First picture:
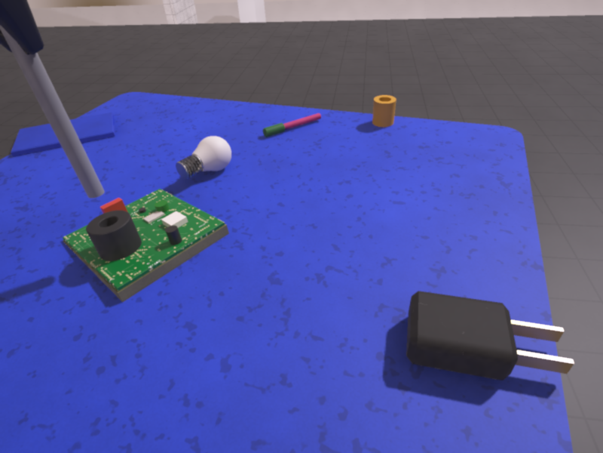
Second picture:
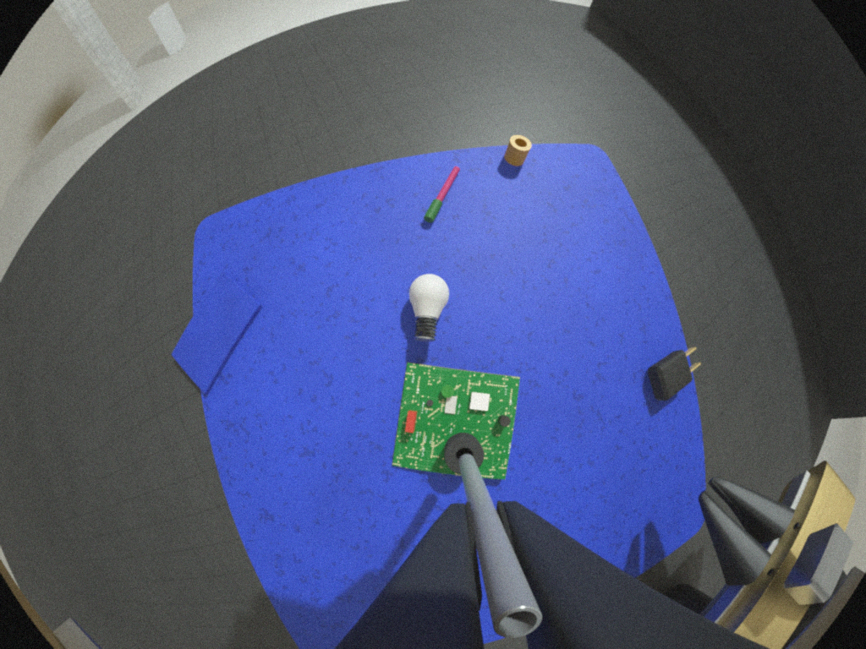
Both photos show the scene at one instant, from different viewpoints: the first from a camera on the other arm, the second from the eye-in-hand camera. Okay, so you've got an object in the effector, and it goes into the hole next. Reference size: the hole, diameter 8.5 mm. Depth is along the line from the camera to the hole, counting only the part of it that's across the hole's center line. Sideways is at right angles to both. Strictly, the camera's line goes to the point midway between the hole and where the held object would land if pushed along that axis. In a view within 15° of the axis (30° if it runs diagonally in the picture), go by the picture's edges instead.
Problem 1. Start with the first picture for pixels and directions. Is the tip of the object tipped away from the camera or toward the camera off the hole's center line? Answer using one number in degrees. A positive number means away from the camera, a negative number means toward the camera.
0.5

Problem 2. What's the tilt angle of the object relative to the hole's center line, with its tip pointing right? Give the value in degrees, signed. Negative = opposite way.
0.9
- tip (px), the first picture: [96, 193]
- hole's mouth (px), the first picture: [108, 221]
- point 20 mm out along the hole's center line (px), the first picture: [90, 184]
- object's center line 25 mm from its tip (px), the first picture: [70, 141]
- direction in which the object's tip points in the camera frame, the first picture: [0.12, 0.80, 0.59]
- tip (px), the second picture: [466, 461]
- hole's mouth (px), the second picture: [464, 455]
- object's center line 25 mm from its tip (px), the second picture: [471, 477]
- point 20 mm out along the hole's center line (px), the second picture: [467, 465]
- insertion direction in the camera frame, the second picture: [0.03, 0.21, 0.98]
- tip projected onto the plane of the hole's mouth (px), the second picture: [464, 454]
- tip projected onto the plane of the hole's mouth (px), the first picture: [109, 220]
